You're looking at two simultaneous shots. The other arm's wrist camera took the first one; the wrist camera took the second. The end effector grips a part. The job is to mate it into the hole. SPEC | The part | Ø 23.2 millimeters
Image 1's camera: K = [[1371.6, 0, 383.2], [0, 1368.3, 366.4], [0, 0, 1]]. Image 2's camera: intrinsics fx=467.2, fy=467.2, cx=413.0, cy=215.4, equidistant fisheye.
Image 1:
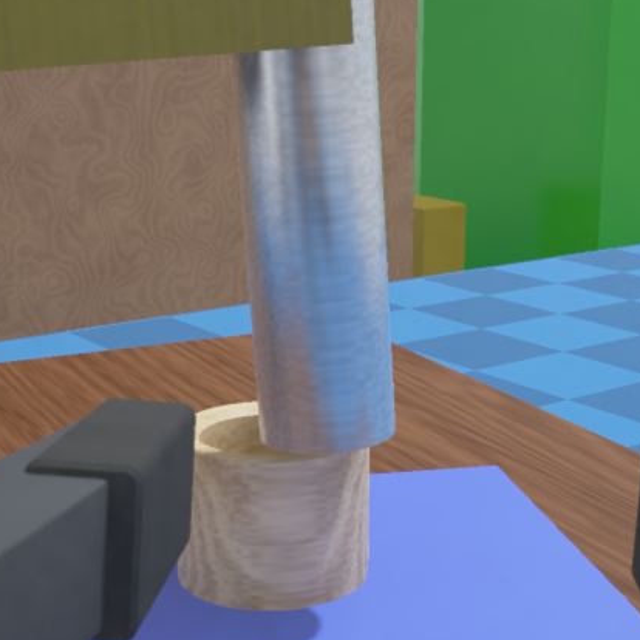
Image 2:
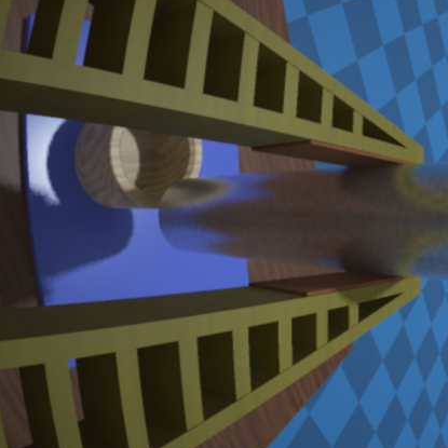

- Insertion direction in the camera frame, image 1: [-0.01, 0.96, 0.26]
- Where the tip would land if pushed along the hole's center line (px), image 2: [179, 214]
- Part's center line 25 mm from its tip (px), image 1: [318, 289]
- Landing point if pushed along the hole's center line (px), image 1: [327, 462]
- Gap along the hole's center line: 5.6 mm
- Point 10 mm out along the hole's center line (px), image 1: [272, 376]
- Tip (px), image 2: [189, 215]
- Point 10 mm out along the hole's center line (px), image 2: [176, 148]
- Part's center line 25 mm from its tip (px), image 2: [237, 216]
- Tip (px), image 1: [327, 432]
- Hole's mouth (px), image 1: [272, 428]
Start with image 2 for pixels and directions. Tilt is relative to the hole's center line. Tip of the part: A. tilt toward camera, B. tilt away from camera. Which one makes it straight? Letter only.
A
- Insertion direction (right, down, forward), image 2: [-0.90, -0.02, 0.44]
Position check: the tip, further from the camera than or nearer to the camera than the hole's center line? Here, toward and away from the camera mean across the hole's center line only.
Further
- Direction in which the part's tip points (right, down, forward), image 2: [-0.87, -0.01, 0.50]
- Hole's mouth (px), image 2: [159, 150]
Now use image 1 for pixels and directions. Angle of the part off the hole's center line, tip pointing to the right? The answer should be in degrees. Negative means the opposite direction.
+4
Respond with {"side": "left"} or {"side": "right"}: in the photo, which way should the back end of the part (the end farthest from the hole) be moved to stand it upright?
{"side": "right"}
